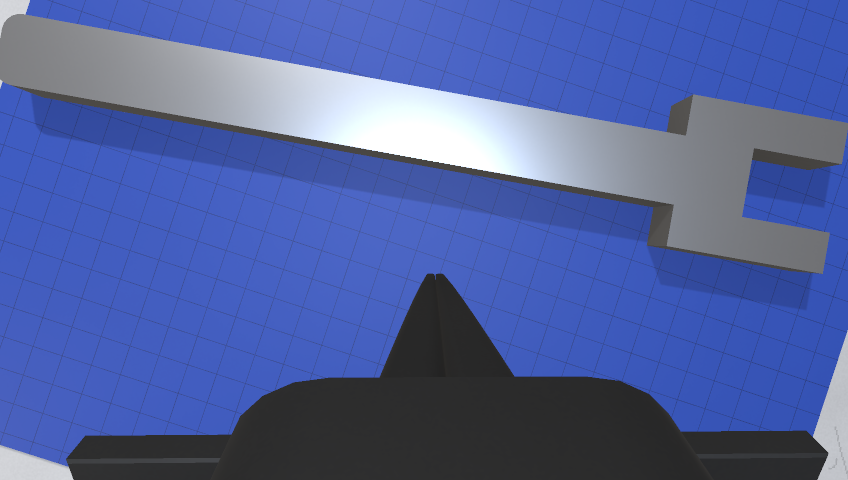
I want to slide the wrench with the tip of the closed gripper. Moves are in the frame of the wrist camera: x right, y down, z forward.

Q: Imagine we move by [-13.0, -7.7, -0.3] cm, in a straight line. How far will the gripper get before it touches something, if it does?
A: About 9.6 cm

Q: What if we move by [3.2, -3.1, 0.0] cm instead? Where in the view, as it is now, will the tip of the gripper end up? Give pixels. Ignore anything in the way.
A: [535, 178]

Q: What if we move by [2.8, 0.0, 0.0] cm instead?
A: [522, 278]

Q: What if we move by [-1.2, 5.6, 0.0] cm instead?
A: [397, 456]

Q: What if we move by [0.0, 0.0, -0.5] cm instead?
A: [435, 279]
